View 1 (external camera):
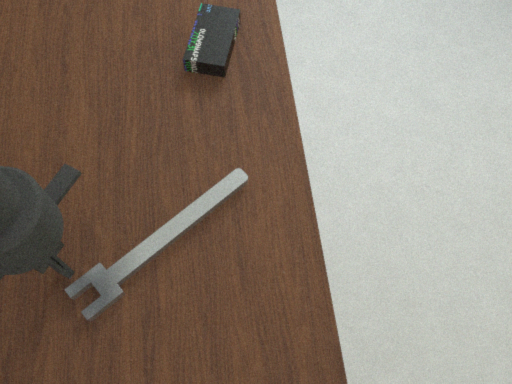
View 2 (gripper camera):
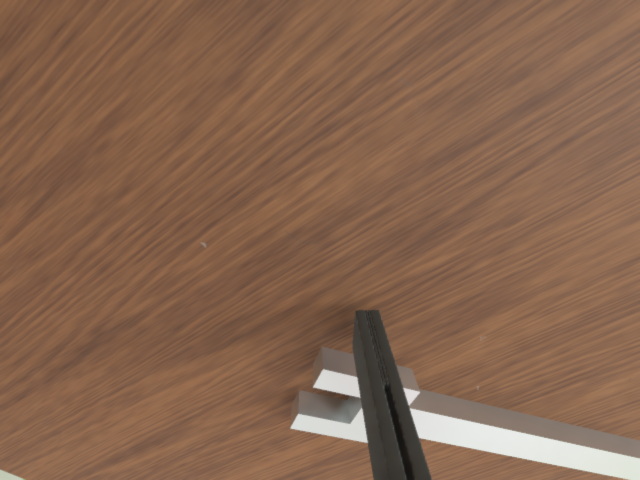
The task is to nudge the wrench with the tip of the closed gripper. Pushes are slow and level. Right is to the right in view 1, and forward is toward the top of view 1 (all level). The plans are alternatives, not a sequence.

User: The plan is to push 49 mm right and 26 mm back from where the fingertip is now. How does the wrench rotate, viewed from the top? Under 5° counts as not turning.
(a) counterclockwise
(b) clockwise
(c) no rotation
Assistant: a

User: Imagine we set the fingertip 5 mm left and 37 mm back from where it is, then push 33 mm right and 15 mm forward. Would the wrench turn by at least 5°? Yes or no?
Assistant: No

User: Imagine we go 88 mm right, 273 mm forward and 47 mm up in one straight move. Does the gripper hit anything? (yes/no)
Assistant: no
